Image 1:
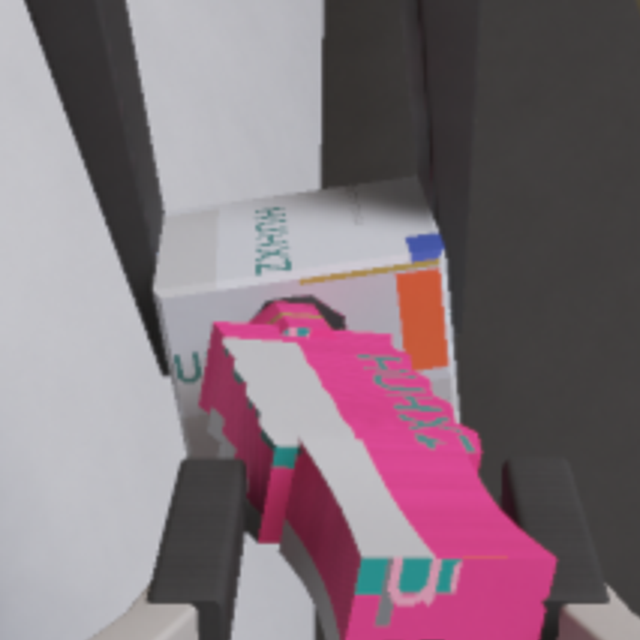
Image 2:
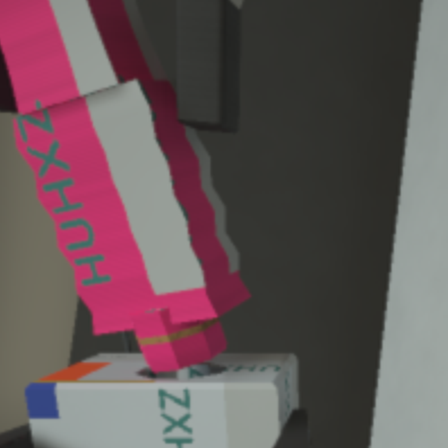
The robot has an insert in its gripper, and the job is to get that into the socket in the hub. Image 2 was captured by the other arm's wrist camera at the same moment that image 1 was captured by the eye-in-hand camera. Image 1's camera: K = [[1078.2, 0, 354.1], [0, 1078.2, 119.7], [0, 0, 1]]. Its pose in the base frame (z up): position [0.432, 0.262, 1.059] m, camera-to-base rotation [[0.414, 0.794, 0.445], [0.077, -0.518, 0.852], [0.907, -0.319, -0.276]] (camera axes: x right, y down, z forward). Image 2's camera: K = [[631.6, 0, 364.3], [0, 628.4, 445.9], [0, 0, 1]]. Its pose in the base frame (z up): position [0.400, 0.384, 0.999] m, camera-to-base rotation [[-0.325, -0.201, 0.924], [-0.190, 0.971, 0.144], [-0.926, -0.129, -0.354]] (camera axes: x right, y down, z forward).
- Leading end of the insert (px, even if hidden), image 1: x=284, y=347
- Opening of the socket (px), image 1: x=295, y=342
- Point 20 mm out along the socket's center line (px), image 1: x=301, y=416
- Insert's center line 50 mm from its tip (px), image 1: x=379, y=508
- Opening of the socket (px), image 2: x=182, y=370
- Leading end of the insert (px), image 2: x=187, y=357
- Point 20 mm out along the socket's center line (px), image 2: x=173, y=271
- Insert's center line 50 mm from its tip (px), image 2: x=90, y=83
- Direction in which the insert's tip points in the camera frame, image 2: [0.21, 0.88, 0.43]
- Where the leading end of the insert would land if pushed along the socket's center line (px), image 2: x=189, y=371
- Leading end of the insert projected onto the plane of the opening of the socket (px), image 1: x=283, y=337

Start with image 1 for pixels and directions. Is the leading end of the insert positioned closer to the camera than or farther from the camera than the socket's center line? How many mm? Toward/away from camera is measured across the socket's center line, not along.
Closer, 1 mm

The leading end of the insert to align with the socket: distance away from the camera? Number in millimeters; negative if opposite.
1

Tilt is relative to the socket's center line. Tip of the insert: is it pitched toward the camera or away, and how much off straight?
Away, 9°

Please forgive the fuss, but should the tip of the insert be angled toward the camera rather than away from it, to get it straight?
Yes

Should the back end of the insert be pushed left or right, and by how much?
Left, 12°

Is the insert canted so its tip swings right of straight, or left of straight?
Left

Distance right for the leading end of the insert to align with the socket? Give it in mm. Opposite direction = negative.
2

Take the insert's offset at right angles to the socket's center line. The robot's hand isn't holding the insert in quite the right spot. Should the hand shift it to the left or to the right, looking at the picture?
It should shift it to the right.

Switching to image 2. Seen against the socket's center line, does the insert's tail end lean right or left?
Left

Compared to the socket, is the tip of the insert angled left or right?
Right.
